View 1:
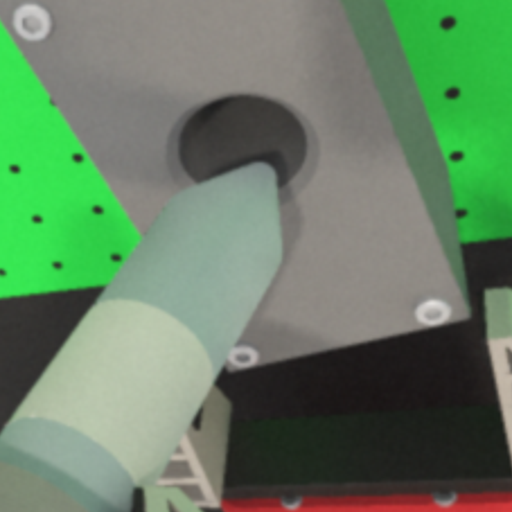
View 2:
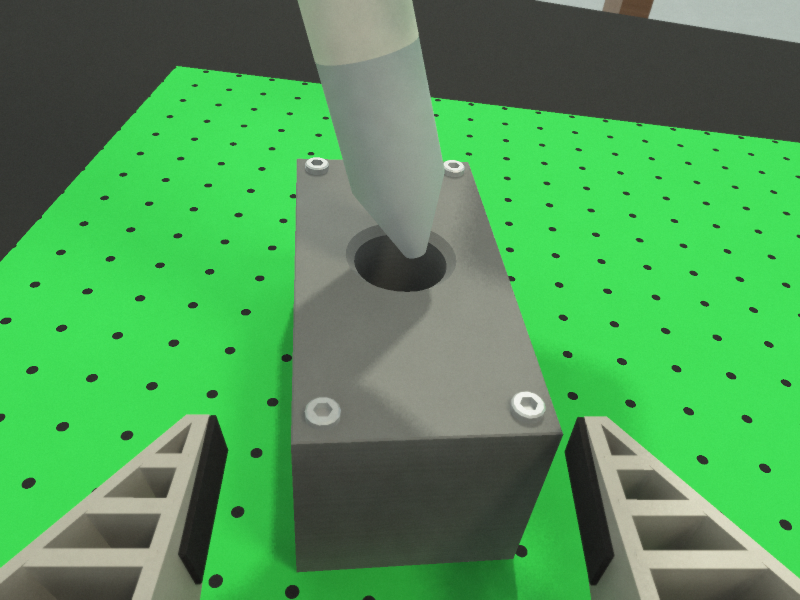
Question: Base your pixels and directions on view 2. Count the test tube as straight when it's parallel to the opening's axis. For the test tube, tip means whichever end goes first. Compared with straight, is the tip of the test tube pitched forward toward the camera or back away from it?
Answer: The tip is pitched forward toward the camera.
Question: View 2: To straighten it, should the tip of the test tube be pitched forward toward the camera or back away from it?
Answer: The tip should be pitched back away from the camera.
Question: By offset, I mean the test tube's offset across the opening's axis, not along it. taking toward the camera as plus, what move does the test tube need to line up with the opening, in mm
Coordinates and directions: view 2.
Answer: -2.3 mm
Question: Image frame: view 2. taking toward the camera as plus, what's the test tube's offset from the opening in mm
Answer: +2.3 mm
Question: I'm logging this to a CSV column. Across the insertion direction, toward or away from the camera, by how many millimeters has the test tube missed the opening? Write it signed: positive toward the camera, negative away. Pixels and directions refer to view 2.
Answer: 2.3
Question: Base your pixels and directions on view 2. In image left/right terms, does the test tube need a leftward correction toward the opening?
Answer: Yes
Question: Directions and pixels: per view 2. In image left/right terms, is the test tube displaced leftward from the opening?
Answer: No
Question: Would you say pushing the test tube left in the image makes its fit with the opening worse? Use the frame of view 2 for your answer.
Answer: No
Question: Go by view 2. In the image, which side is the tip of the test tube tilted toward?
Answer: Right
